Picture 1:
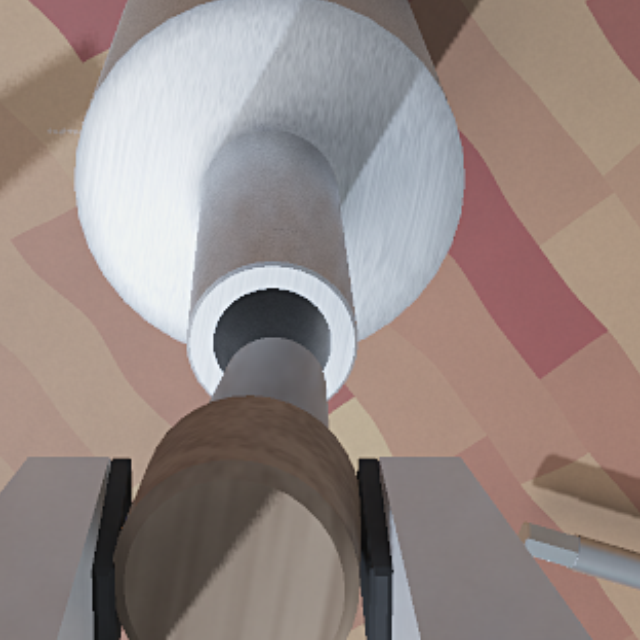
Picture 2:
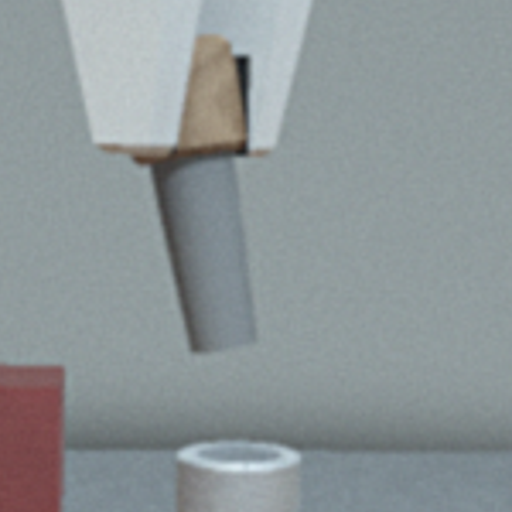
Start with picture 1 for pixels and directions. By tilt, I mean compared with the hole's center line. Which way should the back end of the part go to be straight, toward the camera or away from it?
Away from the camera, by 11°.
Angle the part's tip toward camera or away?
toward
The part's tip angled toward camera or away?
away
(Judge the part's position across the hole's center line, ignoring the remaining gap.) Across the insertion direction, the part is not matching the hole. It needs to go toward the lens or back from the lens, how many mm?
Back from the lens, 2.9 mm.
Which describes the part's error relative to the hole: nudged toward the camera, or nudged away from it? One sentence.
It's nudged toward the camera.
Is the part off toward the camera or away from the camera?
toward the camera
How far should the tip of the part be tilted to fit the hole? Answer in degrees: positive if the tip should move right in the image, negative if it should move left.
-4°
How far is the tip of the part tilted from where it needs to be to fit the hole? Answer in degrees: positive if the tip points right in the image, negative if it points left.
+4°
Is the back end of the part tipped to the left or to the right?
left
